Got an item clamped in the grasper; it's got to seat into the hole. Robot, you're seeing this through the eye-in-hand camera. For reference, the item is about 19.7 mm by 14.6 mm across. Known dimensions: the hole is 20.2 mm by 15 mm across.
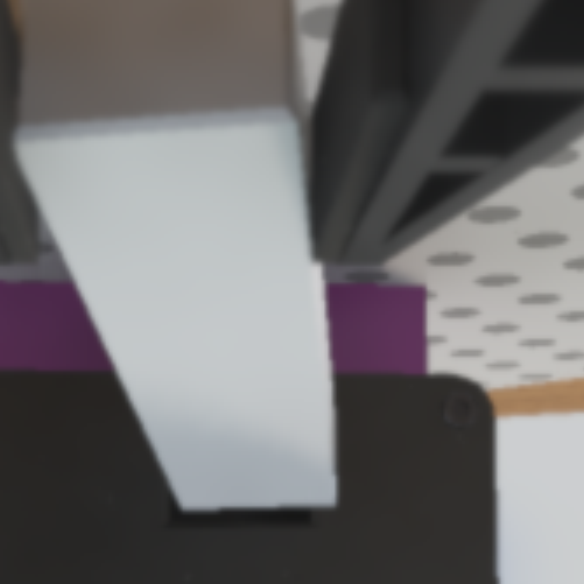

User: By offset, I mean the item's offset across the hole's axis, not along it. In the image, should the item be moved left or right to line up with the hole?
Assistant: Left
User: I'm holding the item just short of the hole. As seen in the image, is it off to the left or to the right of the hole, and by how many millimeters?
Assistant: To the right, 1.6 mm
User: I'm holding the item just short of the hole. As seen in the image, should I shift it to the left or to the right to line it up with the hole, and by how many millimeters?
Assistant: To the left, 1.6 mm
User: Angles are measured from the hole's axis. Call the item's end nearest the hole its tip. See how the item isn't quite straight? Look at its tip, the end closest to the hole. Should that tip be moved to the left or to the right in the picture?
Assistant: Left
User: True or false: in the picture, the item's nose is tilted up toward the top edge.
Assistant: False
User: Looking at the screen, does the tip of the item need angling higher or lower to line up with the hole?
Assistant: Higher
